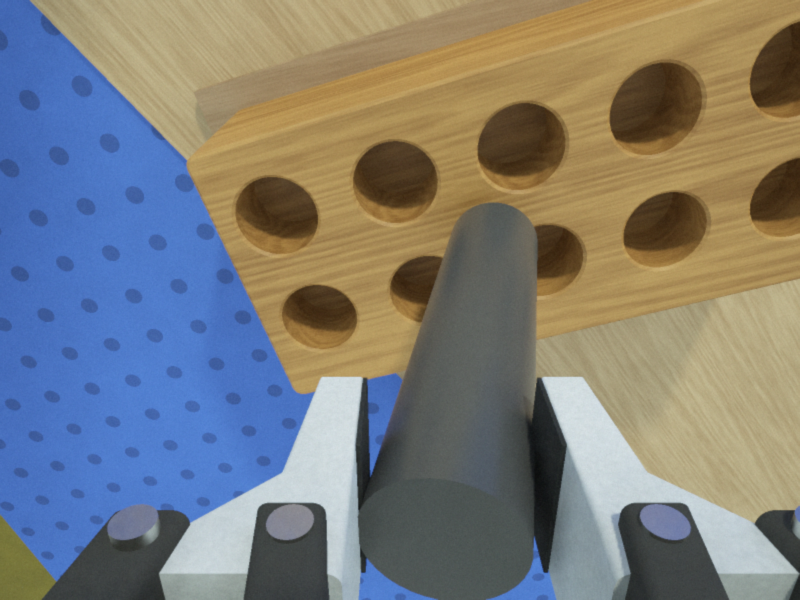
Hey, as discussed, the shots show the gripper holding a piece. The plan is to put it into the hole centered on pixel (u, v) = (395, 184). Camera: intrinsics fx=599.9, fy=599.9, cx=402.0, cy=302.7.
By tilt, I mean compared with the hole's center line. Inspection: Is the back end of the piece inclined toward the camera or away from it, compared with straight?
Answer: The back end is inclined 3° toward the camera.
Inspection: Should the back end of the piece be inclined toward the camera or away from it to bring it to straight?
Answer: The back end should be inclined 3° away from the camera.
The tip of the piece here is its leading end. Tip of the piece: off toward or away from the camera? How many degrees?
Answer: Away, 3°
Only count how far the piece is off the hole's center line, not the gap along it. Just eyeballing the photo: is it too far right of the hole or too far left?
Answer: It's too far right.
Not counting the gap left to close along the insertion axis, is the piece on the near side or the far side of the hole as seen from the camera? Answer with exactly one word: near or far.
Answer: far
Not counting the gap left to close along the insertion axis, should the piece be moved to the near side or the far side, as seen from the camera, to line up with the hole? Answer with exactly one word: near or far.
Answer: near
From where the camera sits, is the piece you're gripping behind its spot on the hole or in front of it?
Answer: Behind
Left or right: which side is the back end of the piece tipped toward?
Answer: Left
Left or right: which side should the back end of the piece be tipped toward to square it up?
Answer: Right
